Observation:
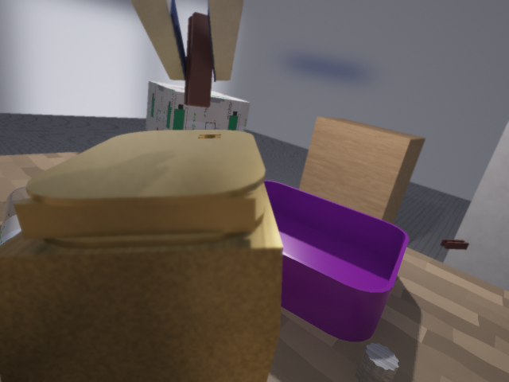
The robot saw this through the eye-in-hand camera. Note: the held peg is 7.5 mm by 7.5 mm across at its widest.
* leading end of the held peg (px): (196, 106)
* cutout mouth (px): (209, 136)
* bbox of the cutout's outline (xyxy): [198, 134, 221, 138]
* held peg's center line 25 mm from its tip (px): (201, 29)
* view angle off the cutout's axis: 80 degrees
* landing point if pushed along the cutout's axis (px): (198, 139)
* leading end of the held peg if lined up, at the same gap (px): (208, 104)
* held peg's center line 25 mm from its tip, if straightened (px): (191, 27)

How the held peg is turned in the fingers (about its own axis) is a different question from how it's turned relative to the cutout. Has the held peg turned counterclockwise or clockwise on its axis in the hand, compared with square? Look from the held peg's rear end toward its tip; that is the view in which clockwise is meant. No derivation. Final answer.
counterclockwise

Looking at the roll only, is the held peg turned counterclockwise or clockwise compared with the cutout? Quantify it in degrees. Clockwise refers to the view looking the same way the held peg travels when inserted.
counterclockwise, 22 degrees

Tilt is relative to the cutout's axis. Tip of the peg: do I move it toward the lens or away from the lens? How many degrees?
Away from the lens, 6°

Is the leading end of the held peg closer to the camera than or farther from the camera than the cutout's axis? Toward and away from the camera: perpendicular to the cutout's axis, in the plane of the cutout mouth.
closer

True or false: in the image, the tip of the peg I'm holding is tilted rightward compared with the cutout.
False
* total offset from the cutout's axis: 7.4 mm
